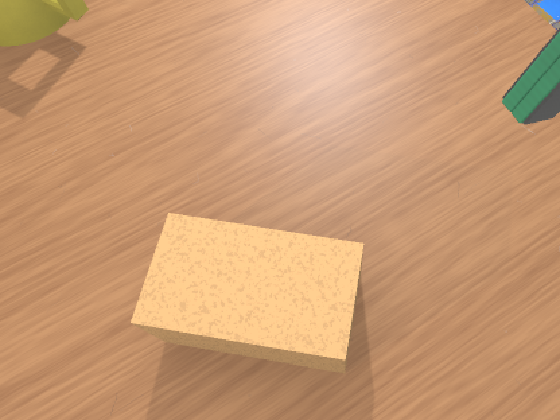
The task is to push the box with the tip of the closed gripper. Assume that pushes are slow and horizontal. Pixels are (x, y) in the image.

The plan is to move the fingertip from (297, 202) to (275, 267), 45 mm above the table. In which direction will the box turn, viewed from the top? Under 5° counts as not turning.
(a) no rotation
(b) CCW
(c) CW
c
